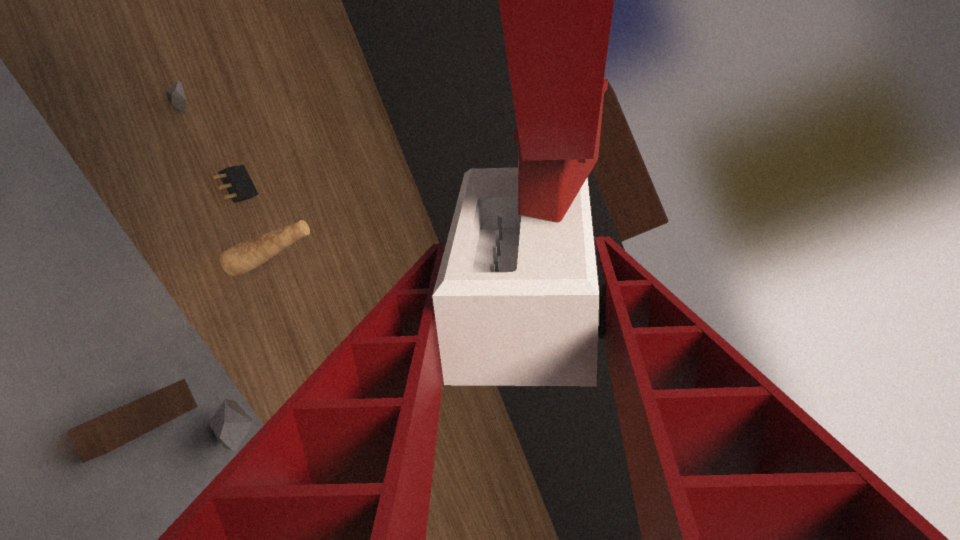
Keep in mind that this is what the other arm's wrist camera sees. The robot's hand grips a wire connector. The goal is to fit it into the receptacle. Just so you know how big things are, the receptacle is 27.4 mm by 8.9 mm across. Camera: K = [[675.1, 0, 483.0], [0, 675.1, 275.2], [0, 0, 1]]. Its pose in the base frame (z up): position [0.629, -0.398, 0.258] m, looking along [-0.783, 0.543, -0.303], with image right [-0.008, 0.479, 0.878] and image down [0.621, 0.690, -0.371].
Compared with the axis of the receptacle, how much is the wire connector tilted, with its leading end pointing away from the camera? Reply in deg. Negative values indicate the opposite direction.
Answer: 4
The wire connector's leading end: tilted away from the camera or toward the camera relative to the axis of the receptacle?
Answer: away
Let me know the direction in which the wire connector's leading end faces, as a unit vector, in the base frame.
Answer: [0.02, 0.89, -0.46]
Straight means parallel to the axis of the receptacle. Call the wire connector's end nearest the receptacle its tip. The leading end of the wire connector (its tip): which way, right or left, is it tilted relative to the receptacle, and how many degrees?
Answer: Left, 3°
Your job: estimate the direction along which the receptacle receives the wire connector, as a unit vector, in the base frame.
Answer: [0.10, 0.90, -0.42]
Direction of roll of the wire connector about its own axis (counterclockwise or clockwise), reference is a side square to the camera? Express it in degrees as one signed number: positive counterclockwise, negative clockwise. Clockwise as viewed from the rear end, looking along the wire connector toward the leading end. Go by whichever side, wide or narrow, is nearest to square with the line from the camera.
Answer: -16
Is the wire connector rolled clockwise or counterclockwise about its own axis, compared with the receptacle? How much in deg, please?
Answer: 18° clockwise
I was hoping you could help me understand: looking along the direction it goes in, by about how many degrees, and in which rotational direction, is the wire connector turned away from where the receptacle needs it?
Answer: 18° clockwise
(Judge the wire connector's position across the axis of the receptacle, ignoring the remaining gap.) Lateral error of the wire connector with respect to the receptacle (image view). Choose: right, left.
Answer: Right
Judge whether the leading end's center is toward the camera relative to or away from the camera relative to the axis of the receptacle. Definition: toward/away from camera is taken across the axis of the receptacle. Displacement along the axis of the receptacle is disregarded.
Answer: away
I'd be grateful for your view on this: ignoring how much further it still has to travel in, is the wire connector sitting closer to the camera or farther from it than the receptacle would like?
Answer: farther
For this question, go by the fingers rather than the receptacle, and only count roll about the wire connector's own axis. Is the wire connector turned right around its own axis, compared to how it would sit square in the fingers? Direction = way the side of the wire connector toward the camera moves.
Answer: no
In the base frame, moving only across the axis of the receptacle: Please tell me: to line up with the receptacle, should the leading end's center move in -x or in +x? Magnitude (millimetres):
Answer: 15.2 mm +x
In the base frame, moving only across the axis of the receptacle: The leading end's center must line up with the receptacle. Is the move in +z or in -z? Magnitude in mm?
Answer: 11.1 mm -z
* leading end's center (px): [560, 185]
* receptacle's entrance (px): [495, 231]
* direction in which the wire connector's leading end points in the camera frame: [0.02, 0.79, 0.61]
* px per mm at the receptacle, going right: 5.5
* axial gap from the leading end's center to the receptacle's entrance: 1.2 mm
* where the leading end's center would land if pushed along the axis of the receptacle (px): [560, 190]
